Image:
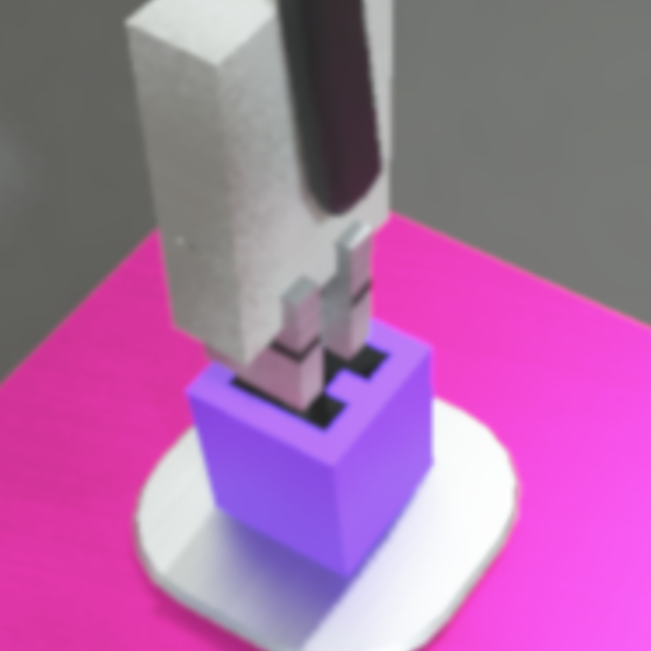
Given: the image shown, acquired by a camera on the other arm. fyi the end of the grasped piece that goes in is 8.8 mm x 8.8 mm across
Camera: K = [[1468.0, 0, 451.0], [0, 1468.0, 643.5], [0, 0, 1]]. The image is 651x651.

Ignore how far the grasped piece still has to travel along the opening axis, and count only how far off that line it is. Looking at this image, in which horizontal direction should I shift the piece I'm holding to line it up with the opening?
To the right.

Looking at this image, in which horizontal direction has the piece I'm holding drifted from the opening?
To the left.

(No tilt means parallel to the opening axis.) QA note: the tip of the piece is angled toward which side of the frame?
Left

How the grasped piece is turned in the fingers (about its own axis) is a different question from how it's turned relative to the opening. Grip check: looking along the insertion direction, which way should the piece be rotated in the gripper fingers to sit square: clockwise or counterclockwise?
Clockwise

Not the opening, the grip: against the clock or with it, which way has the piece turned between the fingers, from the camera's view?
against

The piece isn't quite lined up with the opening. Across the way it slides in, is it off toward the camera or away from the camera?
toward

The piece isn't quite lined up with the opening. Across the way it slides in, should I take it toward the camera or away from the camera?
away

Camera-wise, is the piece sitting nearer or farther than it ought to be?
nearer
